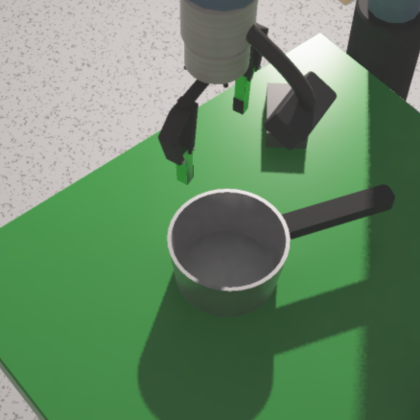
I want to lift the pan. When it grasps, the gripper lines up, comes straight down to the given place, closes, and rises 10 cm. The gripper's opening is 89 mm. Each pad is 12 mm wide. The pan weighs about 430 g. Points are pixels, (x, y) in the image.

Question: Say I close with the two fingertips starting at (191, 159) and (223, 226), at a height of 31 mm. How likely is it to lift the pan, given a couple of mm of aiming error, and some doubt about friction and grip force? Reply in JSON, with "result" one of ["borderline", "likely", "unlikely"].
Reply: {"result": "likely"}
